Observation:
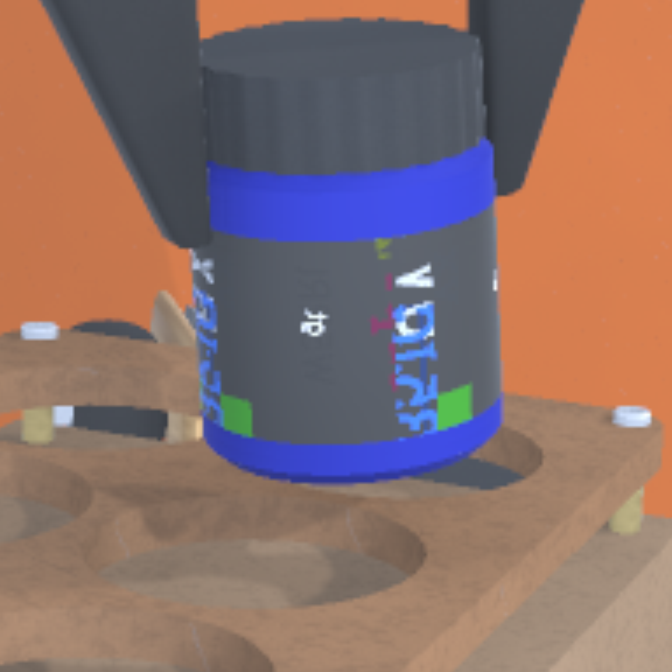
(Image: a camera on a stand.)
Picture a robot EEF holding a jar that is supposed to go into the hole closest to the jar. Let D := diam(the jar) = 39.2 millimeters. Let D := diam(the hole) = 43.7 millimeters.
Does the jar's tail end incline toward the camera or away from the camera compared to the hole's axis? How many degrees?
3 degrees toward
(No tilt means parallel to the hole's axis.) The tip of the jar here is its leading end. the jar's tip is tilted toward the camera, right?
no
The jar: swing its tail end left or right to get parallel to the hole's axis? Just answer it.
Right
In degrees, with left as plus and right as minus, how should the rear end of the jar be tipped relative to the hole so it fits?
-5°
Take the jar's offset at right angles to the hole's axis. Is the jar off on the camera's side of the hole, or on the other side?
the other side
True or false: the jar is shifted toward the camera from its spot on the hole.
False
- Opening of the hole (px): (256, 548)
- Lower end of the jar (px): (355, 436)
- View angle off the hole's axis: 70 degrees
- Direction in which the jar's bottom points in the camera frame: [0.00, 0.96, 0.29]
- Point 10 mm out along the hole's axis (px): (258, 475)
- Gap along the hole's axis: 12.3 mm
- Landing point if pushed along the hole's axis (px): (351, 524)
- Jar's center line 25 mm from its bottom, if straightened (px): (362, 253)
